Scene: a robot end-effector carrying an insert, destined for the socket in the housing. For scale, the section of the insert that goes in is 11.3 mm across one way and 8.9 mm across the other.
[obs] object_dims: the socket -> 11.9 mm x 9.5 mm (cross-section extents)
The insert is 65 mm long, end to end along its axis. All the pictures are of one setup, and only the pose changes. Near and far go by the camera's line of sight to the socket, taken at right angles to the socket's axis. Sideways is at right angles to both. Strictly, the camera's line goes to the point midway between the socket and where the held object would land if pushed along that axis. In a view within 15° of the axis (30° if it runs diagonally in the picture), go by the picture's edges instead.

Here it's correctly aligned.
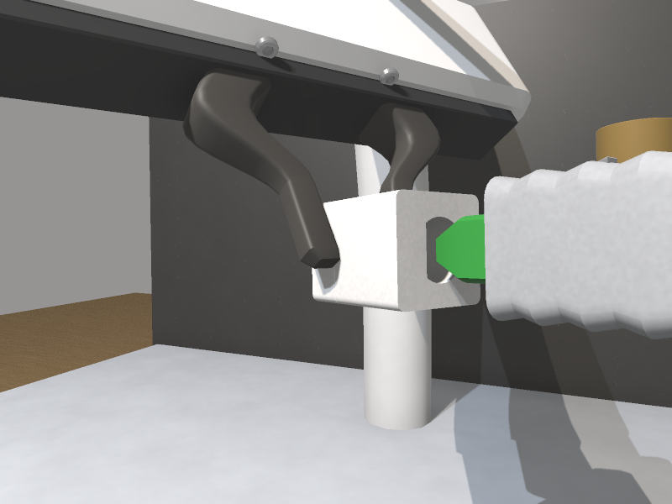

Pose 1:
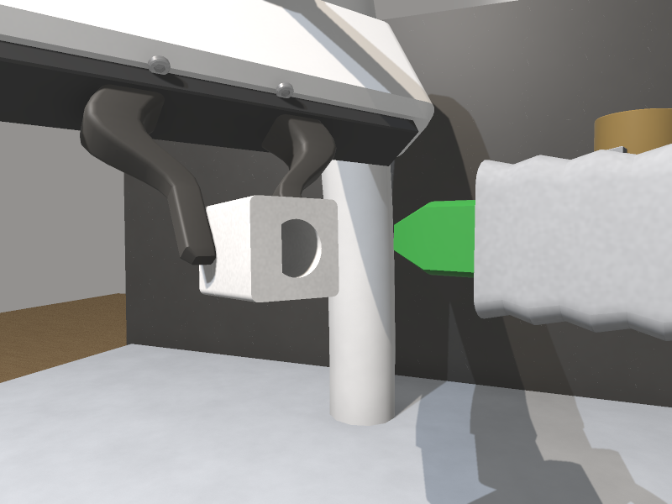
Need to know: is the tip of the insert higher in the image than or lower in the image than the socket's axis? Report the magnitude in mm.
1 mm higher
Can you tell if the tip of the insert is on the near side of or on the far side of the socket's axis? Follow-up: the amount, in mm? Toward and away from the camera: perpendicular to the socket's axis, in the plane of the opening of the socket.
3 mm to the far side
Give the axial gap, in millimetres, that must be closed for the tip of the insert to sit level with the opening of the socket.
27 mm

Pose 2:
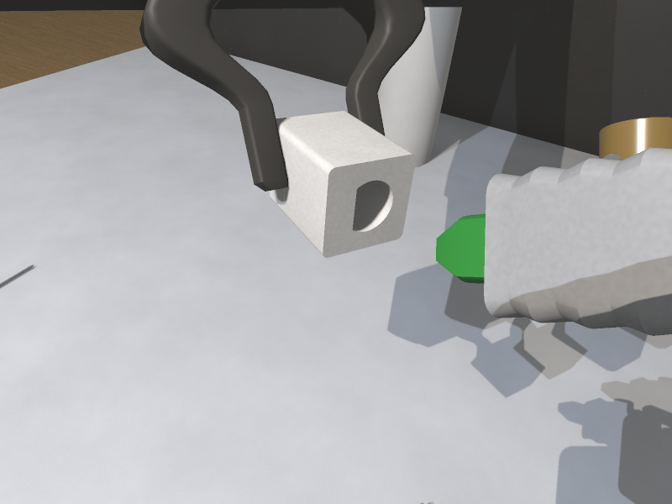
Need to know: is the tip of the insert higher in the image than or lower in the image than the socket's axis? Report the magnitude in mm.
2 mm higher
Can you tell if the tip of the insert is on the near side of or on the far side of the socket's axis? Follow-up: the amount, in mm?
0 mm
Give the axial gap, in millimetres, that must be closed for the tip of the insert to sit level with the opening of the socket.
20 mm

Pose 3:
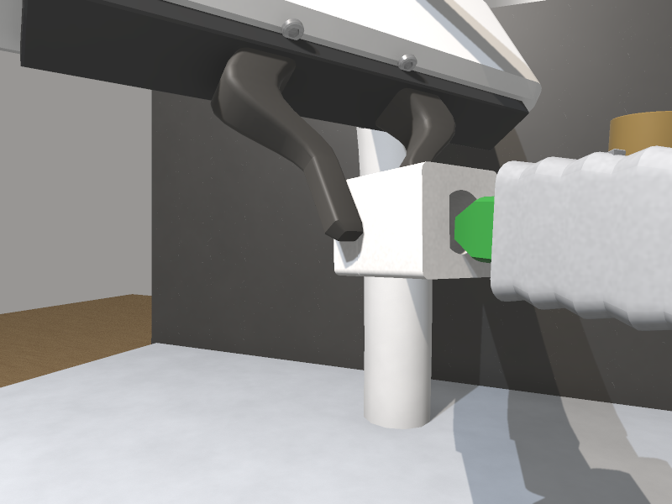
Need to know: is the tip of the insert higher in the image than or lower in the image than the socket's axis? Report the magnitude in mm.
1 mm lower
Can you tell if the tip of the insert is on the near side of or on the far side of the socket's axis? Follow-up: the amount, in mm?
1 mm to the near side
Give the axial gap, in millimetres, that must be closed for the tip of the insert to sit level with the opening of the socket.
0 mm

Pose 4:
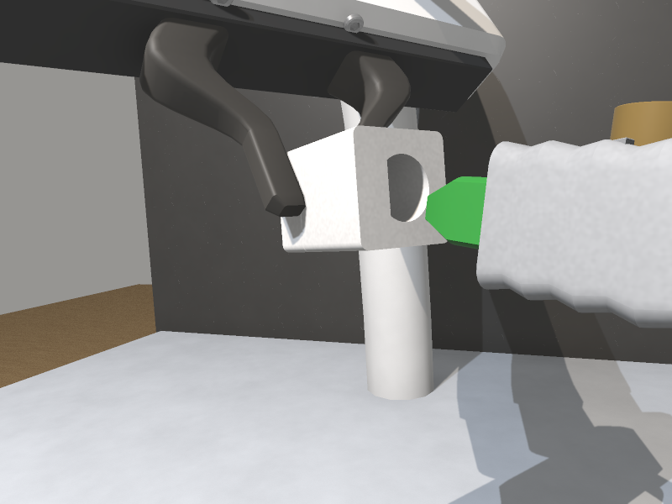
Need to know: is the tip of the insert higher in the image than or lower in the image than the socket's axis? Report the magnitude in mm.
4 mm lower
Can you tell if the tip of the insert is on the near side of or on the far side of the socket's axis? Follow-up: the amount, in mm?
3 mm to the far side
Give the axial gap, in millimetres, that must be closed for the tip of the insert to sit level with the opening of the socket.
3 mm

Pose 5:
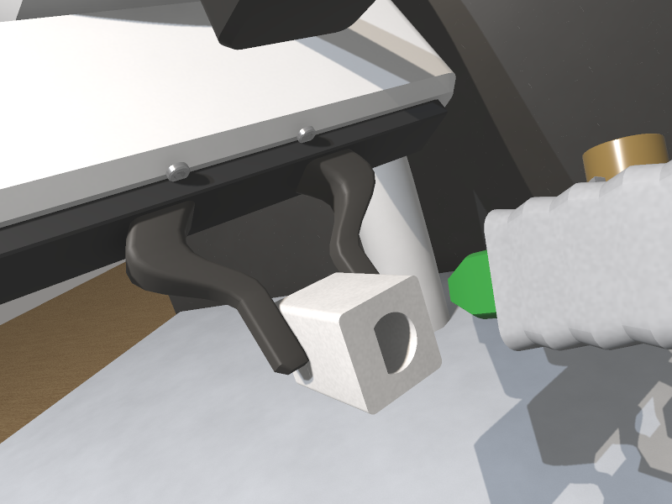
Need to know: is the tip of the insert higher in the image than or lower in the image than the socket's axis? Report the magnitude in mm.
11 mm higher
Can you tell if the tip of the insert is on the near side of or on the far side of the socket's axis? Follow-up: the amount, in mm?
3 mm to the far side
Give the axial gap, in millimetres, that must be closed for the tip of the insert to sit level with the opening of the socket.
11 mm

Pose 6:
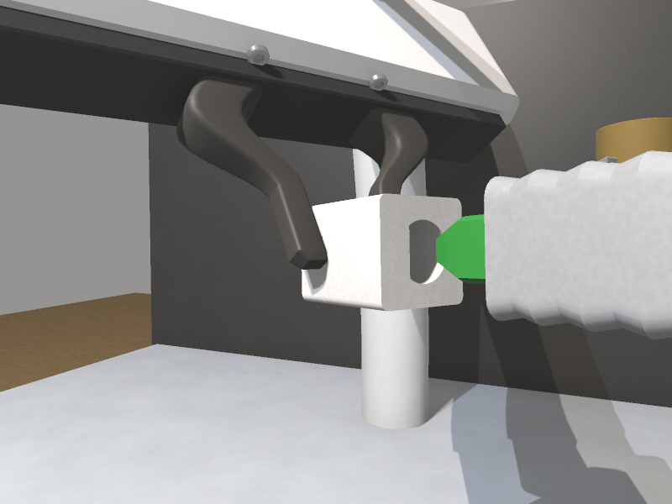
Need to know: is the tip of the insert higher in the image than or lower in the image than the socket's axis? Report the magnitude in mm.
0 mm
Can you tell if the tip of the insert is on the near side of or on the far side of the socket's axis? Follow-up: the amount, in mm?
0 mm
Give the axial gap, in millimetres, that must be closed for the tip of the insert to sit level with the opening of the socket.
4 mm

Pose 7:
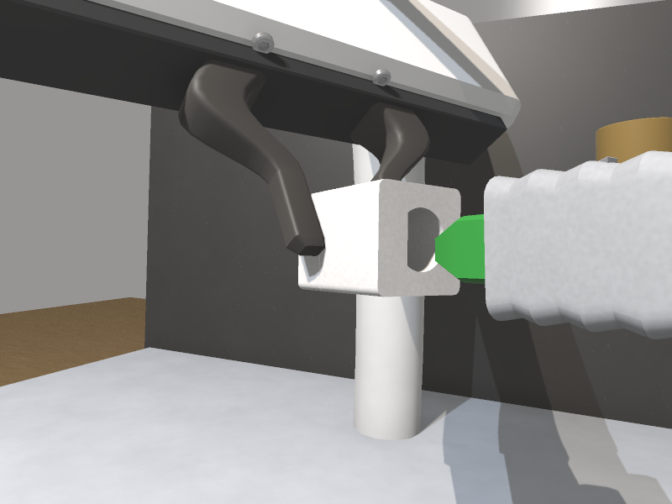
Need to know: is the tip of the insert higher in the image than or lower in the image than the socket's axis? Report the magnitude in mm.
2 mm lower
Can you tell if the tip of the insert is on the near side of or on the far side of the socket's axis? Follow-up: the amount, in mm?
0 mm
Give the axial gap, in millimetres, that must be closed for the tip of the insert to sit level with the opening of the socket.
4 mm
